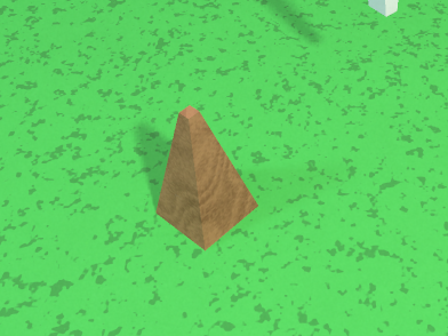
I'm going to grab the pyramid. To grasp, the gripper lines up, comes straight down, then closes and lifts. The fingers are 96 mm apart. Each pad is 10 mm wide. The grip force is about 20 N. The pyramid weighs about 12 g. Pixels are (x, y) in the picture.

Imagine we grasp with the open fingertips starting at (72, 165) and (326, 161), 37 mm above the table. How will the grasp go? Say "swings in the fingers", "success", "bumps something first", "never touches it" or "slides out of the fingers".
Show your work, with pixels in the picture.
Way in: clear.
The fingers overlap it by 18 mm from their tips.
They meet a corner or a slope.
That's too steep for friction to hold.
Answer: slides out of the fingers
